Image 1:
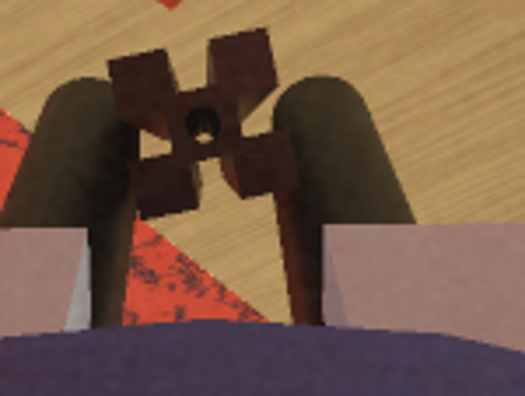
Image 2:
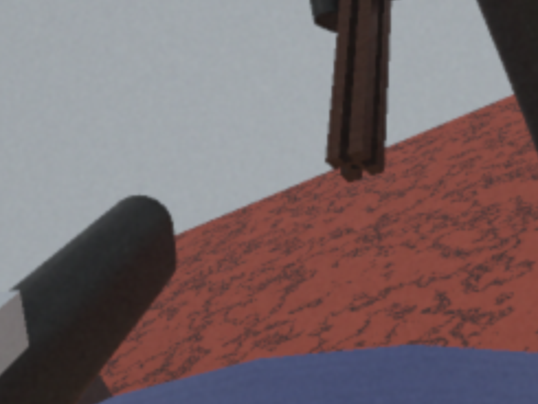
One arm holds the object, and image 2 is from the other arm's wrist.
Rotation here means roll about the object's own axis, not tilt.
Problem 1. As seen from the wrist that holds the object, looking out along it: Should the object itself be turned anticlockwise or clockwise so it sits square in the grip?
Clockwise
